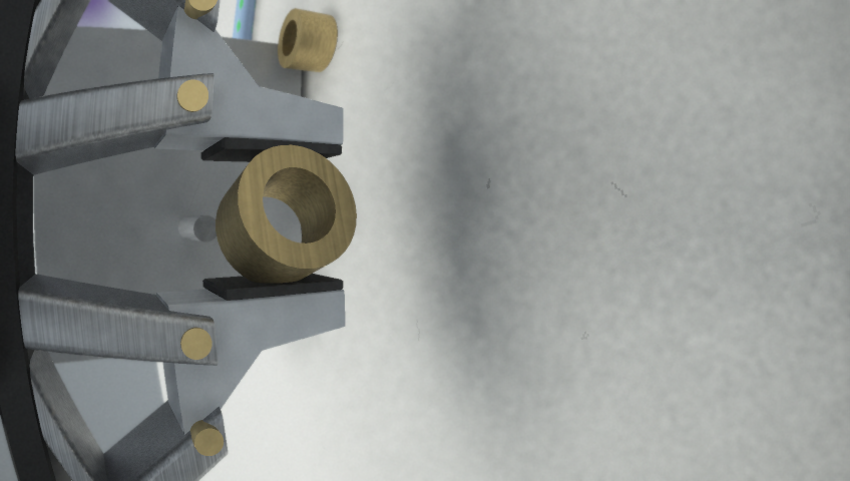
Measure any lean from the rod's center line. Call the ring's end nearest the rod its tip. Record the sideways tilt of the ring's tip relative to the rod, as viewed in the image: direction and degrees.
Left, 2°
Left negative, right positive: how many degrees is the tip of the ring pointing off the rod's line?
-2°
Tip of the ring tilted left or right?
Left
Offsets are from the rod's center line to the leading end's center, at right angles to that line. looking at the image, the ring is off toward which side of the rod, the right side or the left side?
the right side
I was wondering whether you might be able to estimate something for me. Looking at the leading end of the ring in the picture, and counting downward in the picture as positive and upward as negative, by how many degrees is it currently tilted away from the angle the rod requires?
+19°
